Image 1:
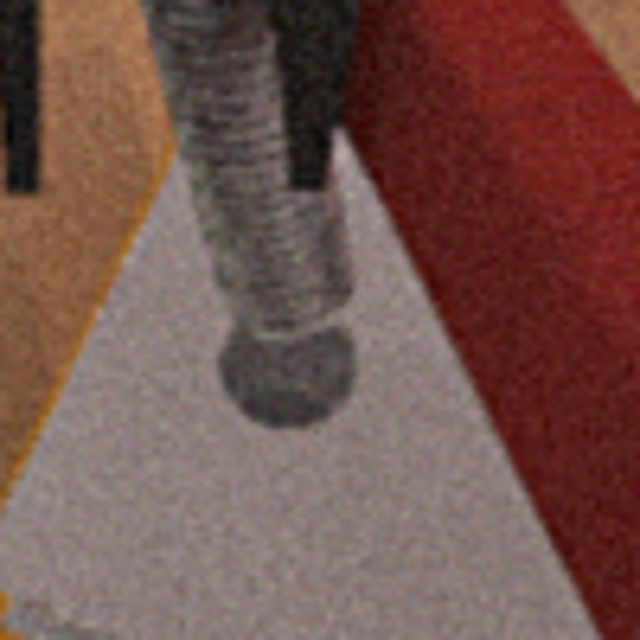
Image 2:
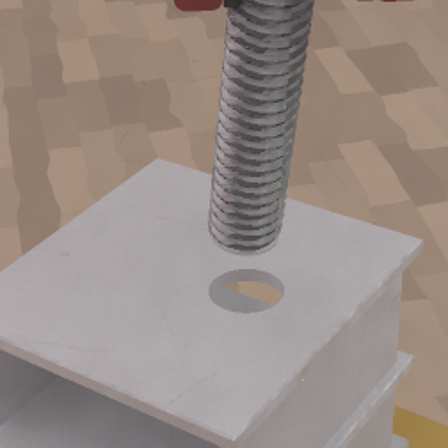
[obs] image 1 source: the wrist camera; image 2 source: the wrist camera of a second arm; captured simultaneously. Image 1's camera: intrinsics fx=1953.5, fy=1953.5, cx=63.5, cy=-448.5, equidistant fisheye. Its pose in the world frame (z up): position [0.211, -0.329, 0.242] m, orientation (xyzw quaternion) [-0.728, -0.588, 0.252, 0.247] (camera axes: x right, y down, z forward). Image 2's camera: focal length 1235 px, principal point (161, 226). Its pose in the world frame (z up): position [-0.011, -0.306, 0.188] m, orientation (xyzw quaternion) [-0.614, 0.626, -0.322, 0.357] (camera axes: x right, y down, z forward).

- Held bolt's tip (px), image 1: (288, 287)
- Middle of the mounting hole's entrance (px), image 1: (288, 364)
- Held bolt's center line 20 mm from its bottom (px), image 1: (259, 161)
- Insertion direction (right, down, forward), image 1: [0.08, 0.66, 0.75]
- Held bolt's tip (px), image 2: (243, 231)
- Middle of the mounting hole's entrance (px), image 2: (246, 290)
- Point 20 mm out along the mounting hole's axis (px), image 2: (244, 189)
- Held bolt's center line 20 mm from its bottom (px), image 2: (254, 138)
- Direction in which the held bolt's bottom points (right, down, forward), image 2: [-0.03, 0.71, 0.71]
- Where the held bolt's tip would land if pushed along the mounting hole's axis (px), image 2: (245, 300)
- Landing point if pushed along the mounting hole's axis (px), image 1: (284, 335)
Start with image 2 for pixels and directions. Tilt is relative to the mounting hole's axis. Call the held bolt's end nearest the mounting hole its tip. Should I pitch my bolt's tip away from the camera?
No.
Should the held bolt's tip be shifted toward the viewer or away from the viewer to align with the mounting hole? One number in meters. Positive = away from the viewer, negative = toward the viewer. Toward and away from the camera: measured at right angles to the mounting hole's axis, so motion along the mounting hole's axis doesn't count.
+0.003
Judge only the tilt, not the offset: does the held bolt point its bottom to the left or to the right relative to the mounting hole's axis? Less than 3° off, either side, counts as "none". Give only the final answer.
Left
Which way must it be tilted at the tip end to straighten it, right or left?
right
